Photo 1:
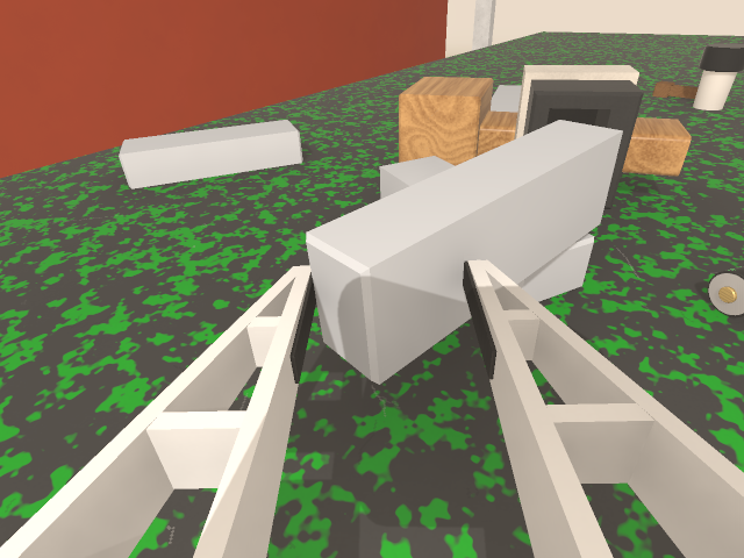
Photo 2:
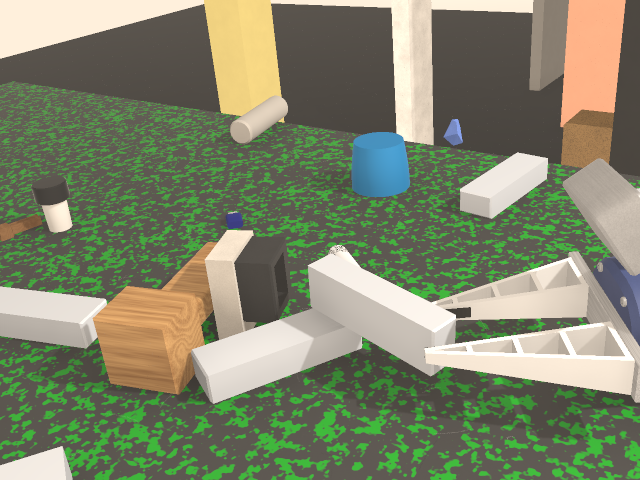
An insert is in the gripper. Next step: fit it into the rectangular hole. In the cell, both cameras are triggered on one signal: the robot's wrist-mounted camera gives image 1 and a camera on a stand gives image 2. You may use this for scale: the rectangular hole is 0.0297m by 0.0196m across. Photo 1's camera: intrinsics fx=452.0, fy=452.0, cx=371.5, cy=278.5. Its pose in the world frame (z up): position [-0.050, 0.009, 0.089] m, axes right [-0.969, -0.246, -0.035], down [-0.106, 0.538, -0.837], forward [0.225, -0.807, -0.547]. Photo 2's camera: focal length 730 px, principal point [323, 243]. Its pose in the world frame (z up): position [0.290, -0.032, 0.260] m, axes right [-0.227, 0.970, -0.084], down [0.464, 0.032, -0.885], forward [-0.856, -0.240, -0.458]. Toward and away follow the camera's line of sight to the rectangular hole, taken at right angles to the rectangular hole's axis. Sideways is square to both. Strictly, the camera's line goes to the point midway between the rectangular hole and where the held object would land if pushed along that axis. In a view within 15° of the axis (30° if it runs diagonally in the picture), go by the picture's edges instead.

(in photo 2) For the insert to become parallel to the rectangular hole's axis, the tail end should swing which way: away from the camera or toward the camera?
Away
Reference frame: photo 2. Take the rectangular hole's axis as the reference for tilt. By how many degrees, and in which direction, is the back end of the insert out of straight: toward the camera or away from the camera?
29°, toward the camera
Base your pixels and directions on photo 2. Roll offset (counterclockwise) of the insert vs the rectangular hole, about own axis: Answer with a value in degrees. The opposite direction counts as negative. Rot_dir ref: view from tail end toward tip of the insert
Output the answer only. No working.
1
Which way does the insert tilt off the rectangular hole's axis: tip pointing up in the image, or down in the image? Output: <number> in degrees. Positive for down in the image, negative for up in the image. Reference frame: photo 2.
-19
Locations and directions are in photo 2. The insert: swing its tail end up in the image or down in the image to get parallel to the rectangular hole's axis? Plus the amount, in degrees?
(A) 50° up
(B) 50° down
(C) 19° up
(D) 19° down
C
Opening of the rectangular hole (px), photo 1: [570, 152]
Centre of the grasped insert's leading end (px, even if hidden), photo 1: [582, 171]
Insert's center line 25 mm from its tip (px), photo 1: [537, 197]
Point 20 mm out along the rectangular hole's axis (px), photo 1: [577, 171]
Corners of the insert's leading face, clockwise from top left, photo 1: [564, 123], [619, 133], [599, 217], [551, 203]
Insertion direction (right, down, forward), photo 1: [0.25, -0.54, 0.81]
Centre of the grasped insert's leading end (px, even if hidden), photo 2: [319, 279]
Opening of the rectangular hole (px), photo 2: [281, 280]
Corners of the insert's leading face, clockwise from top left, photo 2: [308, 265], [328, 255], [331, 292], [310, 303]
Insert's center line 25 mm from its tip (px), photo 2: [348, 294]
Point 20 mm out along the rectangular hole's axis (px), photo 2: [312, 281]
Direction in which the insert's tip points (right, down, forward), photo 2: [-0.67, -0.33, 0.66]
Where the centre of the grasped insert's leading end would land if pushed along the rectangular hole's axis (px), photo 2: [281, 277]
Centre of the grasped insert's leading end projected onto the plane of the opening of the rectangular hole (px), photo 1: [573, 147]
